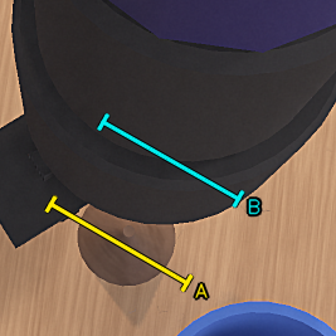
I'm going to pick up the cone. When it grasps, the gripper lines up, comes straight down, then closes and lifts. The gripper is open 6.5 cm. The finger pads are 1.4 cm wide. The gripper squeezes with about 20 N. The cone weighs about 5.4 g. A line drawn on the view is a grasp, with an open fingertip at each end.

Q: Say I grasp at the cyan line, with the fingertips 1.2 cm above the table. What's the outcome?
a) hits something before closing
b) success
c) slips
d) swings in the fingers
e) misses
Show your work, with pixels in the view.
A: Open fingertips: (103, 122) and (238, 198)
Way in: clear.
Between the pads: nothing. They close 2.1 cm to the side of it.
Answer: e
